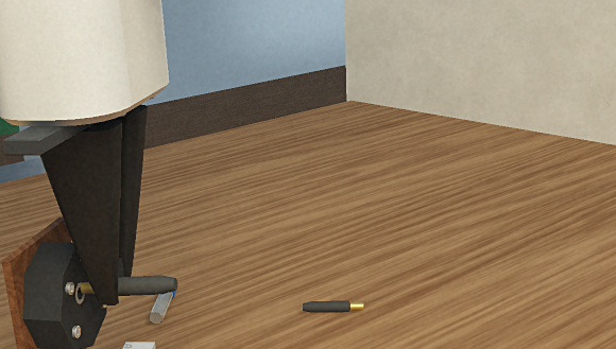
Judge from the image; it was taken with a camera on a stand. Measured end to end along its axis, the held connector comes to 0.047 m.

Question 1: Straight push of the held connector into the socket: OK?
Not yet. Tilt the held connector's rear end 5° down in the image, pivoting on its tip. Move the held connector 0.2 cm down in the image and 0.1 cm toward the camera. Then slide it straight in.
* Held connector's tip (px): [81, 288]
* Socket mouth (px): [80, 293]
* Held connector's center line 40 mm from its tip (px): [161, 284]
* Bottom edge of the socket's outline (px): [79, 299]
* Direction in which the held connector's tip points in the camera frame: [-0.96, 0.06, 0.28]
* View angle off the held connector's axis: 64°
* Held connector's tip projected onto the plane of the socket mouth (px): [81, 288]
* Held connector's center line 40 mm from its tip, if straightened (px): [161, 292]
